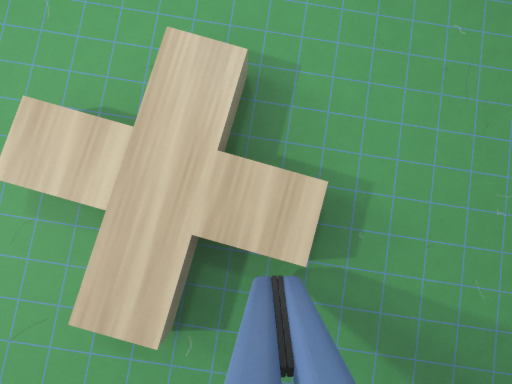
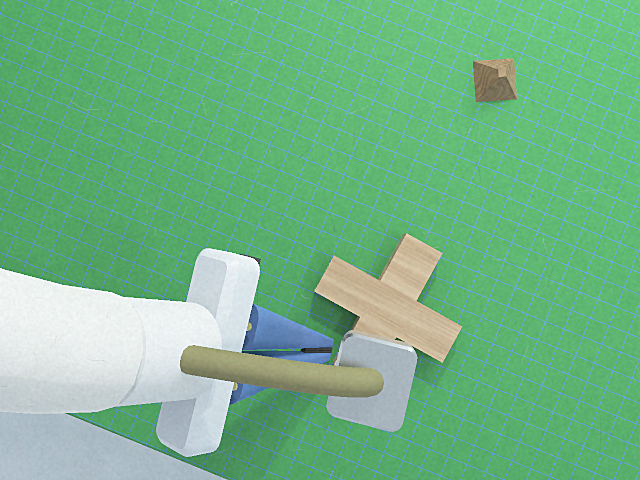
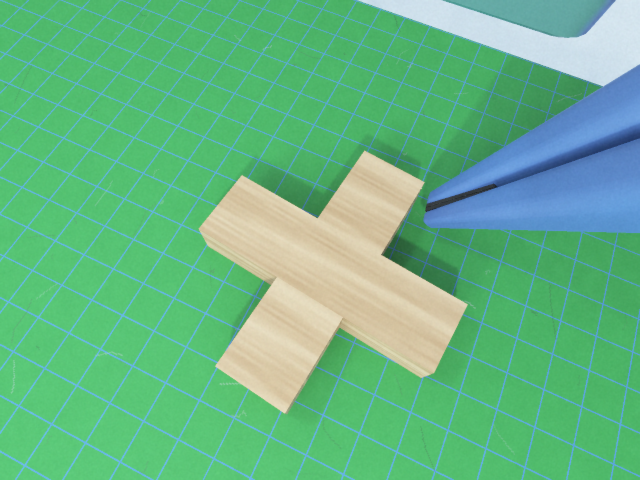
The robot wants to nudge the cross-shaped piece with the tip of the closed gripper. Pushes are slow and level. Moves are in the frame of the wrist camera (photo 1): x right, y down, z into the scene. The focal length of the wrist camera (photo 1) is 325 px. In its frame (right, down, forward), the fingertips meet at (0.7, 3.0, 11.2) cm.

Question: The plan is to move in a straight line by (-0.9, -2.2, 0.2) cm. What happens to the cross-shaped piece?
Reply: It slides, and turns counterclockwise by about 10° (seen from above).
